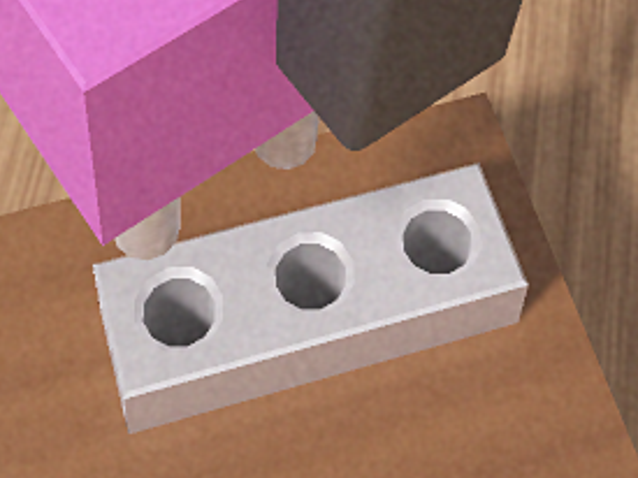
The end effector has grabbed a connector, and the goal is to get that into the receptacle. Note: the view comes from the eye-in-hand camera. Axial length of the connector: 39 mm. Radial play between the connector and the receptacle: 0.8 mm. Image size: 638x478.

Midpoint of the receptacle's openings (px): (310, 272)
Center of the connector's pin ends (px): (284, 139)
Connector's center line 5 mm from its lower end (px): (287, 108)
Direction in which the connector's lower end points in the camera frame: [-0.06, 0.59, 0.80]
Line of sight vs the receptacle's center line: 25 degrees
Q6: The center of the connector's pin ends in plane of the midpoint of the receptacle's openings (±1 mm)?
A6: No
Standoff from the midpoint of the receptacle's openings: 30 mm
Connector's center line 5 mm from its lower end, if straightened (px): (285, 103)
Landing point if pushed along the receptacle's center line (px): (280, 314)
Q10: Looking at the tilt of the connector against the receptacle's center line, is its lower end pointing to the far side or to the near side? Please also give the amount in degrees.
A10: 4 degrees to the far side
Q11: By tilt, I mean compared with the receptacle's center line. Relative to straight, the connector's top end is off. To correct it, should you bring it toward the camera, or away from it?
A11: away
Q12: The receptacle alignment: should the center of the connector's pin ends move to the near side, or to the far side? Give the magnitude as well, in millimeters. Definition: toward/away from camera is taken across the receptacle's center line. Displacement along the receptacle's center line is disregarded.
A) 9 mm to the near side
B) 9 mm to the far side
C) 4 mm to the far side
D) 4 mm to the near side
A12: C
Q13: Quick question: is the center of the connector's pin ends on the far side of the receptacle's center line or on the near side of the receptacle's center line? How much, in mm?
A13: 4 mm to the near side
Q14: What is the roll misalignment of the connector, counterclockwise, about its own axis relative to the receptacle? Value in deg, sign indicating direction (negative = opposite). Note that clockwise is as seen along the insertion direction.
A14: 19
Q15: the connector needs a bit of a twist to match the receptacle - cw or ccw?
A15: cw
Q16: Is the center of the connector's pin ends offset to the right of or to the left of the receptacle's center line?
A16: Left
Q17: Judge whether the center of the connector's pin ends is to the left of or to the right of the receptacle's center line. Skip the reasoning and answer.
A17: Left
